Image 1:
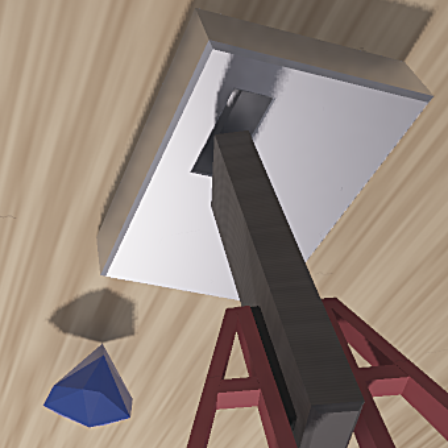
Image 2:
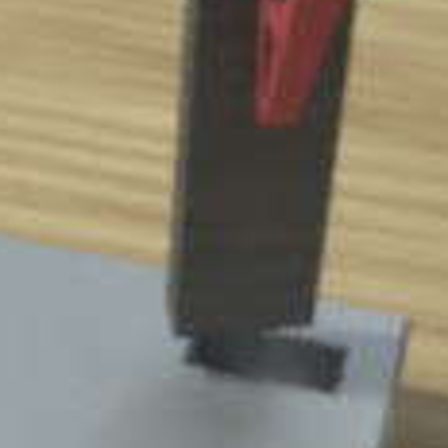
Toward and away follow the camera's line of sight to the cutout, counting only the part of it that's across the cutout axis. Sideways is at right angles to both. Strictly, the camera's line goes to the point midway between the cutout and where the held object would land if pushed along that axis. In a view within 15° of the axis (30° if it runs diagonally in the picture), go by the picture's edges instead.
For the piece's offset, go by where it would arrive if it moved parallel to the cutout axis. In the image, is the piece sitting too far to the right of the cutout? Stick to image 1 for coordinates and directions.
No
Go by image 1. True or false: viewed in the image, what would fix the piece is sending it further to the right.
True
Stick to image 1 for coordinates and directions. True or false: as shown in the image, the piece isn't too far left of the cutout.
False
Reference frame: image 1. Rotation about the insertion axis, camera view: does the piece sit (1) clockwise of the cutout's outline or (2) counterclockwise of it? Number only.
2
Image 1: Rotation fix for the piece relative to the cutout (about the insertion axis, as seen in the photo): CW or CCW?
CW
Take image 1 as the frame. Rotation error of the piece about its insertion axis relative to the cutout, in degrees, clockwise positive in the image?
-23.0
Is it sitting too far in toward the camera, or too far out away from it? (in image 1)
Too far out away from it
